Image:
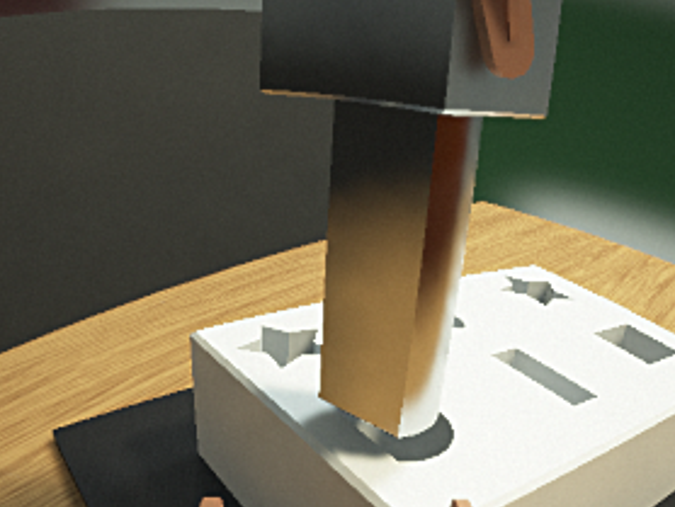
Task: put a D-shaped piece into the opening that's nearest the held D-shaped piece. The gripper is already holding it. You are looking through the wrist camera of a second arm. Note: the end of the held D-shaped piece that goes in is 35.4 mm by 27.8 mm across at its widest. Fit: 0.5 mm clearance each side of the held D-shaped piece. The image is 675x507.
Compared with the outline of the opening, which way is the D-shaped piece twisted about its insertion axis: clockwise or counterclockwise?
It's twisted counterclockwise.
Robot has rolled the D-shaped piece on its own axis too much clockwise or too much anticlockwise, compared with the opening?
anticlockwise
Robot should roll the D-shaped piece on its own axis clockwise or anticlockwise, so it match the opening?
clockwise
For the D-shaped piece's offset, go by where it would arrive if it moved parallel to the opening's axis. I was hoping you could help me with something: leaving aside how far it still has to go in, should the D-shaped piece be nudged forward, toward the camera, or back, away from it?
back
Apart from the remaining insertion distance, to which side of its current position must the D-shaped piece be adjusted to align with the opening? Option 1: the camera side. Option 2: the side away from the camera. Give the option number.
2
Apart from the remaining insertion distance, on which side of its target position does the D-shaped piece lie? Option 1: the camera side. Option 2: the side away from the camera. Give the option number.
1
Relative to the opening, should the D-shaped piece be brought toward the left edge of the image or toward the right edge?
It should be brought toward the right edge.
